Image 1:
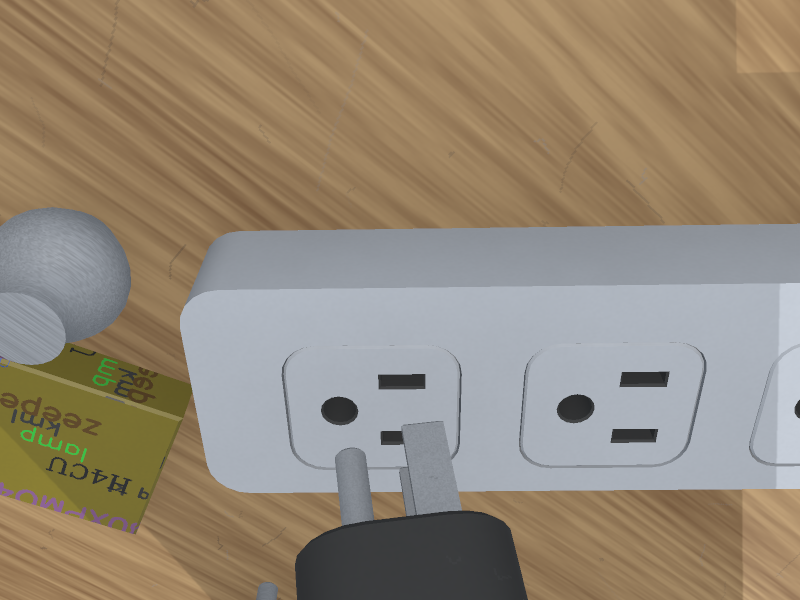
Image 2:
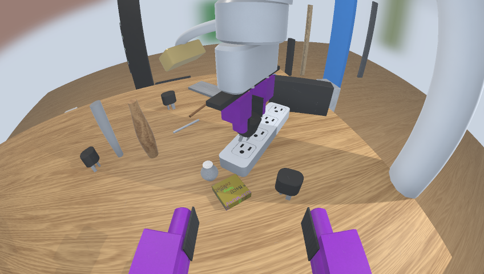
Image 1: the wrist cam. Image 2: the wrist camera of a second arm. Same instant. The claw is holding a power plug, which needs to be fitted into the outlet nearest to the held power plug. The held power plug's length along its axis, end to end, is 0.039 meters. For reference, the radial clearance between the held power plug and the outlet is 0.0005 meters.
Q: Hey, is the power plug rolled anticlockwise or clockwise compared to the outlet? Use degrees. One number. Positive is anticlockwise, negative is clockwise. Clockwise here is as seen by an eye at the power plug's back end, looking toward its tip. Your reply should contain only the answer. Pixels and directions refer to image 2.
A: -1.5

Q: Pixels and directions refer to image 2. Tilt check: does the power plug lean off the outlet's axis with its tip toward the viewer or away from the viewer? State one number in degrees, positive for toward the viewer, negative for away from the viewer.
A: -1.4

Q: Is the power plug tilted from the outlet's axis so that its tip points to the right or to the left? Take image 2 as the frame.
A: left

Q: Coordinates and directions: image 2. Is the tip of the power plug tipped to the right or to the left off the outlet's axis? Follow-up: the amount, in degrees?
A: 18.4° left

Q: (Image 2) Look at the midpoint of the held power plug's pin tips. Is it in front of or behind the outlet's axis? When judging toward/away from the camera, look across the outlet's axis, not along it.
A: behind

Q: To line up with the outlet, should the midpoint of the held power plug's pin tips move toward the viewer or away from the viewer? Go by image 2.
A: toward

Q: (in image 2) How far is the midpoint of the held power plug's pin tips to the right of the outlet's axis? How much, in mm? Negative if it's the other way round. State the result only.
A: -2.7

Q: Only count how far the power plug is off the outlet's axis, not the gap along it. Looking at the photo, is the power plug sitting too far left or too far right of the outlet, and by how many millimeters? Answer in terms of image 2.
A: Too far left, 2.7 mm
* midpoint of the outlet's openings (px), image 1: (373, 410)
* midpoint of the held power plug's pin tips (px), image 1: (387, 449)
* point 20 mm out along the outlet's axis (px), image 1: (368, 495)
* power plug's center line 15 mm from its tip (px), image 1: (401, 540)
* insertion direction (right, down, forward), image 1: [0.01, -0.54, 0.84]
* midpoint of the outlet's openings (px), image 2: (244, 149)
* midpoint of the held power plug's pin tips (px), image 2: (242, 138)
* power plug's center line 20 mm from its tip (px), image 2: (246, 128)
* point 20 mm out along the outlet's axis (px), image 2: (243, 138)
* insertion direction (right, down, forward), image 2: [0.00, 0.75, 0.66]
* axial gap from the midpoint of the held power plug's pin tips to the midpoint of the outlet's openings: 15.1 mm
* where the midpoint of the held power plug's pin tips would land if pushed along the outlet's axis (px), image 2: (242, 146)
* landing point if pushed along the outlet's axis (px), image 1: (389, 388)

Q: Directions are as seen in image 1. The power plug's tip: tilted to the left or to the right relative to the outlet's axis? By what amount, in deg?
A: 9.4° left

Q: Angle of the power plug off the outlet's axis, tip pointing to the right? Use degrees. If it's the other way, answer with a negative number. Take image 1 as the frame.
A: -9.4
